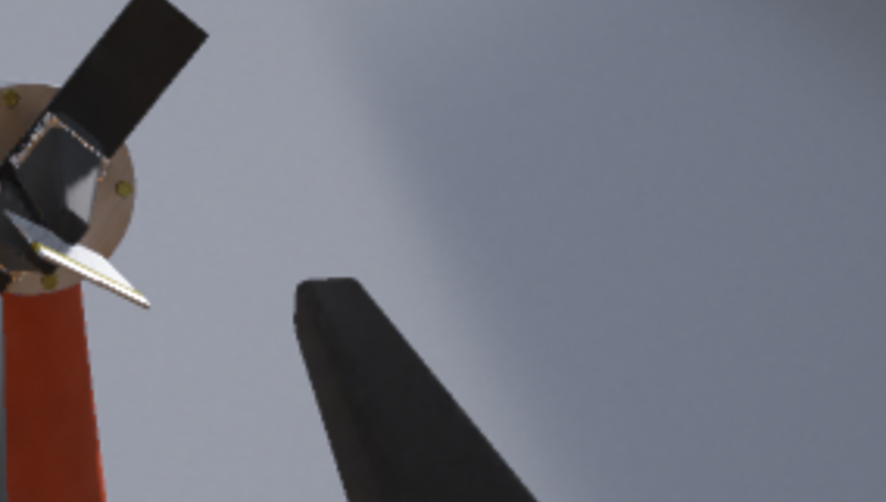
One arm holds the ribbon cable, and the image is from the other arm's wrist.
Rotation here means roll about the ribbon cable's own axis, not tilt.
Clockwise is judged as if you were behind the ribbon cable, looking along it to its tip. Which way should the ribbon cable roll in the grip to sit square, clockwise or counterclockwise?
Counterclockwise

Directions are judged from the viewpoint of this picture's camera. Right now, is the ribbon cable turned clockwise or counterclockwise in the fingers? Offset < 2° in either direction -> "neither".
Counterclockwise

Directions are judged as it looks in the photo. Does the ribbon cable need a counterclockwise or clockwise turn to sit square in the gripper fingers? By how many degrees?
11° clockwise

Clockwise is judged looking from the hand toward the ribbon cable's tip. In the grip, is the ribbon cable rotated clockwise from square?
Yes
